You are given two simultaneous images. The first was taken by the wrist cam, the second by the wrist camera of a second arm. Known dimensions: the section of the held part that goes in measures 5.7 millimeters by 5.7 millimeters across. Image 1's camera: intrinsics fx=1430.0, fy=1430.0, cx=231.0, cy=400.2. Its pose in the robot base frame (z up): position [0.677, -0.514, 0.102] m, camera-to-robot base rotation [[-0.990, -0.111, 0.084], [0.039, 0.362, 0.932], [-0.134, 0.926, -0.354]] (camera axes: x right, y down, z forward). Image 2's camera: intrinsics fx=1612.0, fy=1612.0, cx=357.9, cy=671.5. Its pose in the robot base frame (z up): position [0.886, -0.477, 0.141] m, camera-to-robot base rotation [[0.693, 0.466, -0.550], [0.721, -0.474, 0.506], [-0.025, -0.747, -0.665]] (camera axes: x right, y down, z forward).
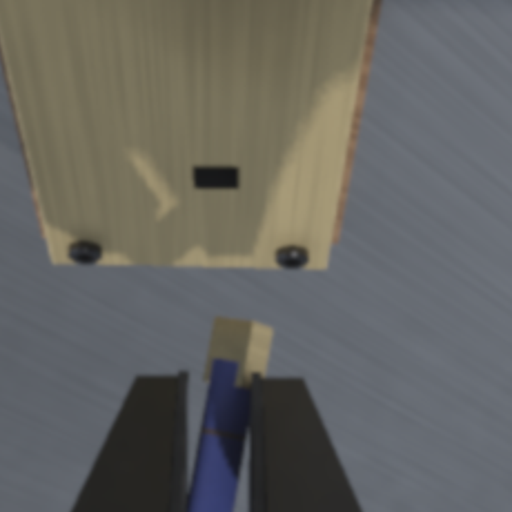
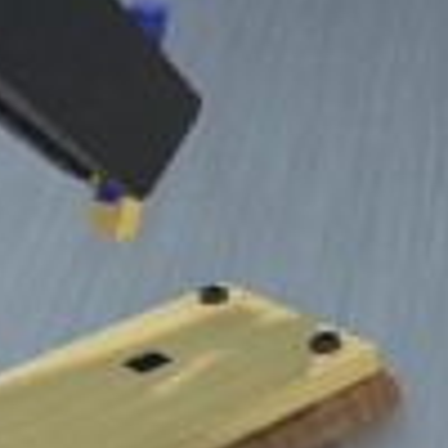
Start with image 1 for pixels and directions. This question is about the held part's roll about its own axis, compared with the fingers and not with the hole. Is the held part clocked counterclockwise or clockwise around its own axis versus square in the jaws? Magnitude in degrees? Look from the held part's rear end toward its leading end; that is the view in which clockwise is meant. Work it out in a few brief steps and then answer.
Across its leading end, its midline runs from [224, 319] to [263, 324]
Square in the fingers, that would run from [222, 318] to [266, 326]
So it's rolled about 29° counterclockwise
=> 29 degrees counterclockwise
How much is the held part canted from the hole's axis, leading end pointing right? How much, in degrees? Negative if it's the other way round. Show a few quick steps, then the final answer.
Leading end at [244, 322]
20 mm back along its center line: [215, 476]
If it were straight, that would be at [241, 471]
The difference has a component of 25.5 px left
At about 8.03 px/mm, that's 25.5 / 8.03 = 3.2 mm
Its rear end leans asin(3.2 / 20) = 9° that way, so its leading end points right
=> 9
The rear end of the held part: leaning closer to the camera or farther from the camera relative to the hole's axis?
Farther
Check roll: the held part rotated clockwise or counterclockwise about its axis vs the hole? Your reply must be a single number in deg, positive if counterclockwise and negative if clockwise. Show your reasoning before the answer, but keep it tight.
Across its leading end, its midline runs from [224, 319] to [263, 324]
Matched to the hole, that would run from [222, 318] to [266, 326]
So it's rolled about 27° counterclockwise
=> 27
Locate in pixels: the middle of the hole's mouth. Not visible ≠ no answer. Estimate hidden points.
[216, 177]
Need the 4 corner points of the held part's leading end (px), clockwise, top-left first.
[214, 315], [253, 320], [273, 328], [235, 323]
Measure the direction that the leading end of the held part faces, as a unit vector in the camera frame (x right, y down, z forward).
[0.18, -0.98, 0.04]
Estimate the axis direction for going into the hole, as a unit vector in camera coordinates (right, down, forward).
[0.02, -0.93, 0.36]
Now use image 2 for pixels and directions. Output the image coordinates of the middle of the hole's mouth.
[147, 362]
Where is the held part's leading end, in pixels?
[109, 231]
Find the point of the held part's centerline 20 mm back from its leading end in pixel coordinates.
[131, 100]
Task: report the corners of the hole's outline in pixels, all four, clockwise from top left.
[121, 363], [152, 350], [173, 360], [142, 374]
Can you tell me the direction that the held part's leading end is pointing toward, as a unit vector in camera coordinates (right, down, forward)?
[-0.24, 0.83, 0.51]
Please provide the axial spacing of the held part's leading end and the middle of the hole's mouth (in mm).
20.7
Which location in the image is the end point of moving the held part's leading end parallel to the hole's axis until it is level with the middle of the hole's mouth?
[134, 354]
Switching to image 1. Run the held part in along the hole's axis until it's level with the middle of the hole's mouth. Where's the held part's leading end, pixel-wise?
[246, 178]
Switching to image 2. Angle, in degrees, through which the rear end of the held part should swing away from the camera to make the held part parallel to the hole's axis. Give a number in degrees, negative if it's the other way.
-1
